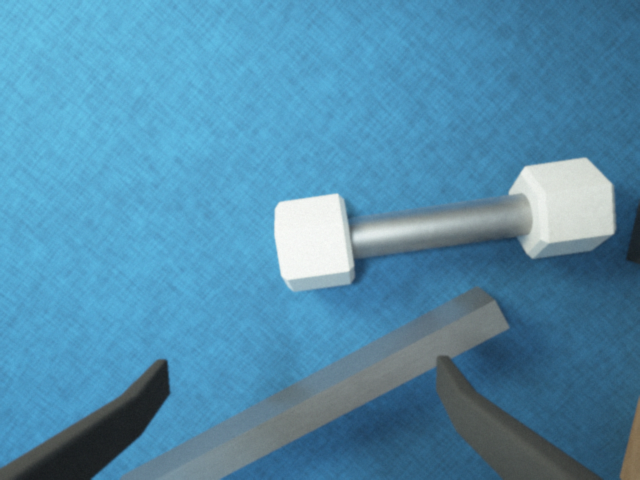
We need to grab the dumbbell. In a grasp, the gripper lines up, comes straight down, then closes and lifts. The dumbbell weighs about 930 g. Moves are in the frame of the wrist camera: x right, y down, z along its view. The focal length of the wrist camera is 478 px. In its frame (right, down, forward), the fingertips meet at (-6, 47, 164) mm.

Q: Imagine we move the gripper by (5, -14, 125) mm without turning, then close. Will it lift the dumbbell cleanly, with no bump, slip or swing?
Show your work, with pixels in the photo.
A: Open fingertips: (241, 294) and (393, 292)
Their height above the table: 15 mm
Way in: clear.
The fingers overlap it by 13 mm from their tips.
They only catch its edge, so the first finger pushes it aside.
Answer: No.
